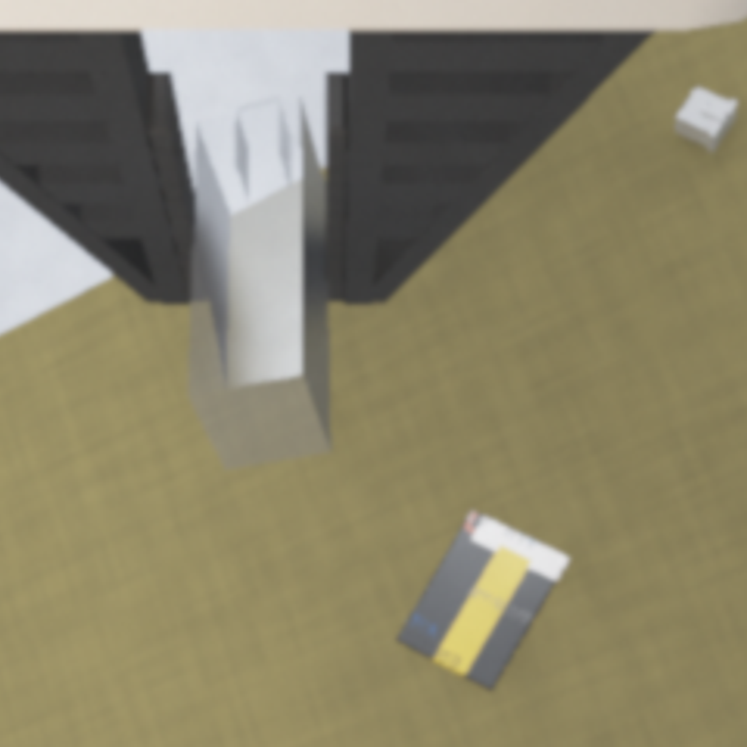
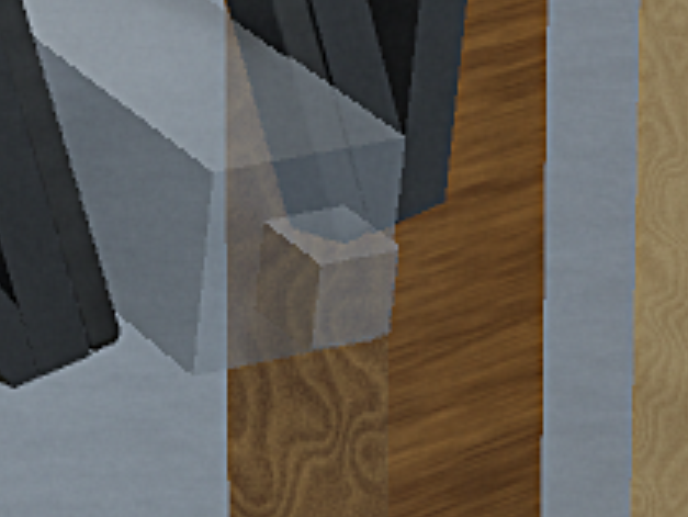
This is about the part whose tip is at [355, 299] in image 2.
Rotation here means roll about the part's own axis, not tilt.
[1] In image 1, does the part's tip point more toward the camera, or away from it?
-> Away
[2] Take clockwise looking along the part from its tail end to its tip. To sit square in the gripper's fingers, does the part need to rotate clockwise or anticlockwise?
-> Clockwise
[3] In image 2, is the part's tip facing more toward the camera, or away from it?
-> Toward
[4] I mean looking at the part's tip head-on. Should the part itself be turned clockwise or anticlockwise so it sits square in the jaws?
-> Anticlockwise
